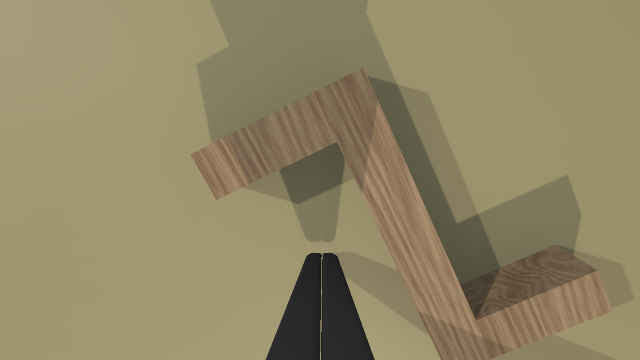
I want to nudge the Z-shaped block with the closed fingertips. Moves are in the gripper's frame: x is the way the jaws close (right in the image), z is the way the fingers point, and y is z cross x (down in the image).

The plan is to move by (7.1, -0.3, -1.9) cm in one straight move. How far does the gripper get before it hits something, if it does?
About 2.1 cm

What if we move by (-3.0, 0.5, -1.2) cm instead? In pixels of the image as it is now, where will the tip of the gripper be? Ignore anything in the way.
(236, 290)

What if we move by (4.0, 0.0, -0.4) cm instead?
(431, 266)

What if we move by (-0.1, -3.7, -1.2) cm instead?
(320, 186)
